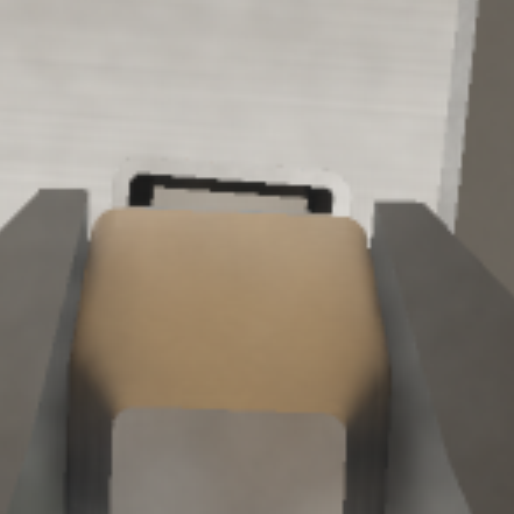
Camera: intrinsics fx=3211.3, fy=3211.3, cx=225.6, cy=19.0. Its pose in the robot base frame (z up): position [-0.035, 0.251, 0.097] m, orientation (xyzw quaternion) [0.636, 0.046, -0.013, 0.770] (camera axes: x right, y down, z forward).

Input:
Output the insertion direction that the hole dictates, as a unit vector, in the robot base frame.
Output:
[0.00, -1.00, 0.00]
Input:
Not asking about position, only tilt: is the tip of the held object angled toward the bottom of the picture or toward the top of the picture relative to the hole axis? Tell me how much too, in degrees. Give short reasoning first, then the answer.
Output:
Tip at [227, 247]
30 mm back along its center line: [227, 403]
If it were straight, that would be at [251, 413]
The difference has a component of 10.2 px toward the top of the picture
At about 20.32 px/mm, that's 10.2 / 20.32 = 0.5 mm
Its tail end leans asin(0.5 / 30) = 1° that way, so its tip points toward the bottom of the picture
Final answer: 1 deg down
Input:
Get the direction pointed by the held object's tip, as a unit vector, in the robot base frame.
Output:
[0.04, -1.00, 0.01]
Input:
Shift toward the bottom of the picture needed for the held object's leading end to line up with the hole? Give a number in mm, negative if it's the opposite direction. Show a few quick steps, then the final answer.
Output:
Tip at [227, 247], hole at [229, 220]
Gap along the axis ≈ 18.3 mm
Pushed straight in, it lands at [215, 169]
Its miss has a component of 50.8 px toward the top of the picture
Scale that way ≈ 15.65 px/mm
Offset = 50.8 / 15.65 = 3.2 mm
Final answer: +3.2
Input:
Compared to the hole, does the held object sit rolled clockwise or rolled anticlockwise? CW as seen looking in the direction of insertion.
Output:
anticlockwise
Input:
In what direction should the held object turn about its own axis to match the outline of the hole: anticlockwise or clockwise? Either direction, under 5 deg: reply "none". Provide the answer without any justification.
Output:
none
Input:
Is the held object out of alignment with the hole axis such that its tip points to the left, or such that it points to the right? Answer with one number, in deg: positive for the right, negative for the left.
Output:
+2
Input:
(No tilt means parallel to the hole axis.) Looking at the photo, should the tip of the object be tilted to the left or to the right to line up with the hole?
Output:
To the left.
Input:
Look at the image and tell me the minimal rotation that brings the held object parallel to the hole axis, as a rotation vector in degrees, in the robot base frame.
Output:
[1, 0, -2]
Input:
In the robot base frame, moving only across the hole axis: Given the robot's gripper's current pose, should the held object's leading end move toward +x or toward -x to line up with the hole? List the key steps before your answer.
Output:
Move to the right ≈ 0.8 mm, along [1.00, 0.00, -0.09]
Move toward the bottom of the picture ≈ 3.2 mm, along [0.09, 0.00, 1.00]
x: 0.8 × 1.0 + 3.2 × 0.09 = 1.1 mm
Final answer: +x
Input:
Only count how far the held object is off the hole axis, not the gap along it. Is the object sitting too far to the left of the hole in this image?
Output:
Yes
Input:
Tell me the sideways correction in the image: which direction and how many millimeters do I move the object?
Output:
Right, 0.8 mm
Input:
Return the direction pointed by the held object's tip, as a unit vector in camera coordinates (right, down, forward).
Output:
[0.00, -0.18, 0.98]
